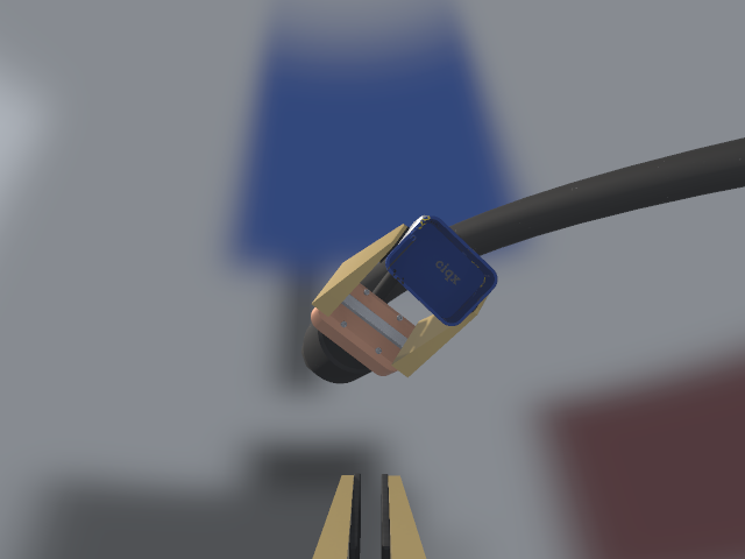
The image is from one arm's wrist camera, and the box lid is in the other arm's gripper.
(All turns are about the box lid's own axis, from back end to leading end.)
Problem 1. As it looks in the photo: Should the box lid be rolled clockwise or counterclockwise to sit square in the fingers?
counterclockwise
